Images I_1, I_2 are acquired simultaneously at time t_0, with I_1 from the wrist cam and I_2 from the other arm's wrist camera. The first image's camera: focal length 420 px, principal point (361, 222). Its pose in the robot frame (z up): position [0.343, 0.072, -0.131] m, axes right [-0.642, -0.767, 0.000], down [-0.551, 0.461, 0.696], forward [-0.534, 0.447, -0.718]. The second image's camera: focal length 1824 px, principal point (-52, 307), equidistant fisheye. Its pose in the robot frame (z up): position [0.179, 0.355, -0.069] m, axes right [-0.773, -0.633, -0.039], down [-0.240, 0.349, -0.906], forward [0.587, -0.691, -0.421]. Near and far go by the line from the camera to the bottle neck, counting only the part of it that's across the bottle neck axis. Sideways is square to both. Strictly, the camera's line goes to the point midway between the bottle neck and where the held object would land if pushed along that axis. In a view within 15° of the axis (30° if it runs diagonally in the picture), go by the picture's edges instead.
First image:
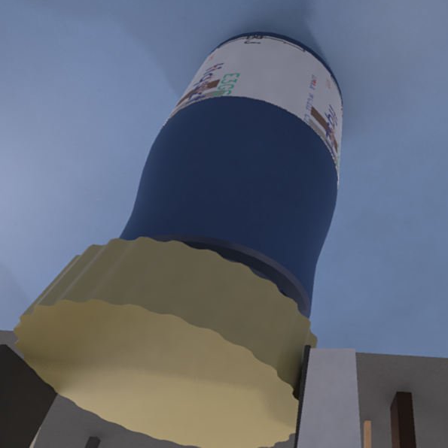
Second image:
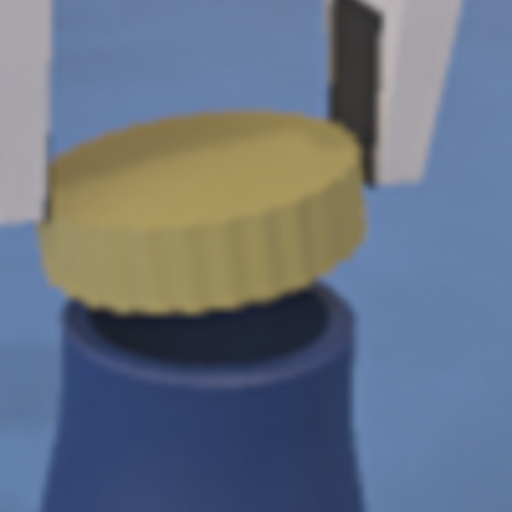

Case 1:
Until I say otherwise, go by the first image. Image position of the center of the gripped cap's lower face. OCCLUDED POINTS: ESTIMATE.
(194, 329)
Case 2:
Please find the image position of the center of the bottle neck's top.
(208, 308)
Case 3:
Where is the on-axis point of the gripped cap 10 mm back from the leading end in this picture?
(170, 377)
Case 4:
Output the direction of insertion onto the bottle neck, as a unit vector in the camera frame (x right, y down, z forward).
[0.00, -0.70, 0.72]
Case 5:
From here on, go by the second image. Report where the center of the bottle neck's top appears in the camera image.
(208, 311)
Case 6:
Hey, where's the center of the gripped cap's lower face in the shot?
(204, 242)
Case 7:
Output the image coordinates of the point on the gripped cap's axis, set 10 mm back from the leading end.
(196, 179)
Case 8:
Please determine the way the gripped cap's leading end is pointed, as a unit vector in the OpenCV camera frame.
[0.18, 0.90, 0.39]
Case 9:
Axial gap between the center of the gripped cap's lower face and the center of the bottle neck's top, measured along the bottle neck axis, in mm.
8.7 mm
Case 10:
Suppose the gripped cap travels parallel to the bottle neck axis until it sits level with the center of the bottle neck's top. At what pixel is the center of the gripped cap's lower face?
(203, 296)
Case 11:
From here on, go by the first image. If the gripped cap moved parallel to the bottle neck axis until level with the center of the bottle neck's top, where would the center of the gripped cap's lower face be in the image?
(206, 292)
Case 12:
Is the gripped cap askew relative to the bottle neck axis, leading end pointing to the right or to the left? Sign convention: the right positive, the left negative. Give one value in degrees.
+8
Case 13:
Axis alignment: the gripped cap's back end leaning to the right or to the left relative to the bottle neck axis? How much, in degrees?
8° left
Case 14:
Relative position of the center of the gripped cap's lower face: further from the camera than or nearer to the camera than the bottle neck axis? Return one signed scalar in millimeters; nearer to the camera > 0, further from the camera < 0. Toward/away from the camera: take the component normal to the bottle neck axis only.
+5.4
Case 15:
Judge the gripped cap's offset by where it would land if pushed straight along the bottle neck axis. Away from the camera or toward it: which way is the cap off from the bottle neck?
toward
